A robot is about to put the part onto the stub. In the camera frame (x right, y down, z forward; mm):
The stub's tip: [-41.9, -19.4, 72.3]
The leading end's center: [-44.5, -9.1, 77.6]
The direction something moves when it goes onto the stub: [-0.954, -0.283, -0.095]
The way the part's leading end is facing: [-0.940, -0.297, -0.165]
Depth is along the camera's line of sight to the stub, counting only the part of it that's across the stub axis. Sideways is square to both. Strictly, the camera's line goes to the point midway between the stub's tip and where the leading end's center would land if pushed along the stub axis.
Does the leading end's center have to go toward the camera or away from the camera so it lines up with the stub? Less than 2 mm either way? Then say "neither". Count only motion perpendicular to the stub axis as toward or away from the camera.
toward
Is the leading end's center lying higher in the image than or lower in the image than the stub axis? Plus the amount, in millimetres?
lower, 10.7 mm
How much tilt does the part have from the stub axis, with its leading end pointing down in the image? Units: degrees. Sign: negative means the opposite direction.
-1
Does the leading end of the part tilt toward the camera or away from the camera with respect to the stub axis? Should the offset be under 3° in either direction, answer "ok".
toward
